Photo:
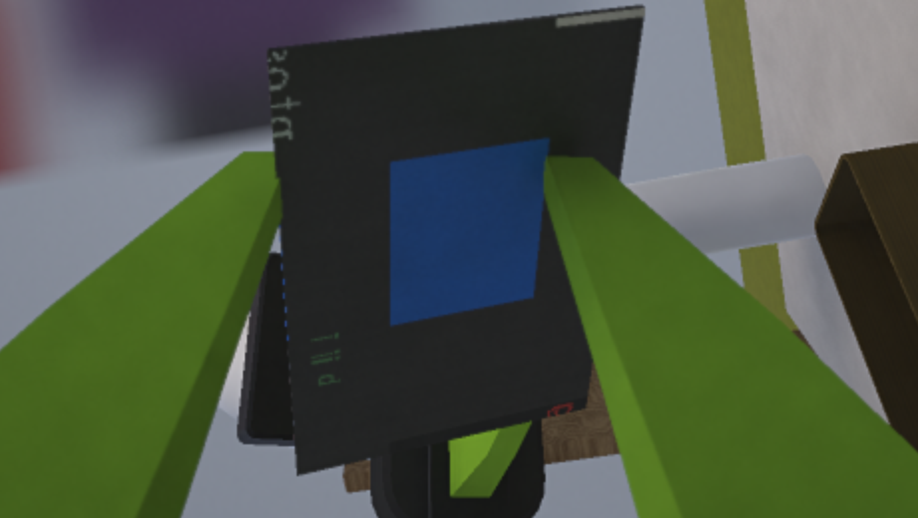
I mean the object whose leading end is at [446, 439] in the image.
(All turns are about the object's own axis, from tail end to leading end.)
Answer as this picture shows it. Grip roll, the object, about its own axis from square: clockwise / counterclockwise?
Counterclockwise
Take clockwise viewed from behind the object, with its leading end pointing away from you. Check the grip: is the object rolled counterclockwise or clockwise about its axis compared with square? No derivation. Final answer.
Counterclockwise
